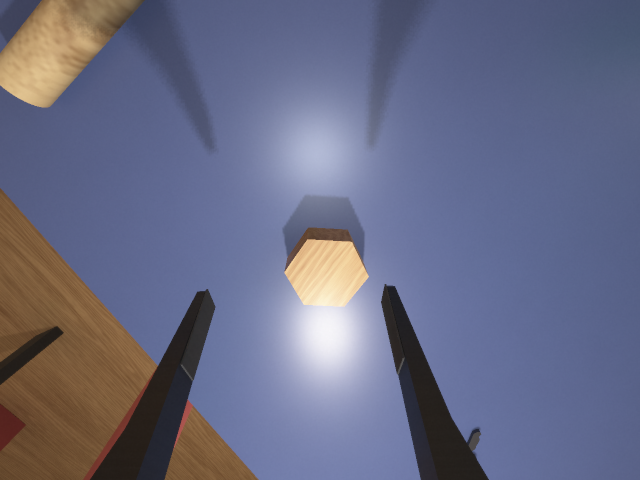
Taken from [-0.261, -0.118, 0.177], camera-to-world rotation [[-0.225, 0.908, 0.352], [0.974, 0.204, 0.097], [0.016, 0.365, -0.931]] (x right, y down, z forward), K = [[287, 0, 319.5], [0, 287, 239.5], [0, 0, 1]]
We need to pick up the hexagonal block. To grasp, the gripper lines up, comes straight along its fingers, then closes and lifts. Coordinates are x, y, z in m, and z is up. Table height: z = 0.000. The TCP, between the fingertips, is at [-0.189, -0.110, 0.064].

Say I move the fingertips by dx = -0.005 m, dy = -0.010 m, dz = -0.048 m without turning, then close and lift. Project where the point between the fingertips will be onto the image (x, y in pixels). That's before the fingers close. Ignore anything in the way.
[287, 242]

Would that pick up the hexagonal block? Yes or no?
No

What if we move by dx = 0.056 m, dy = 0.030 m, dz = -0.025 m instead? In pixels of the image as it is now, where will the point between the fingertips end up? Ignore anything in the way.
[329, 358]

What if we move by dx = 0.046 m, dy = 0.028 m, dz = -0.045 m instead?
[328, 324]
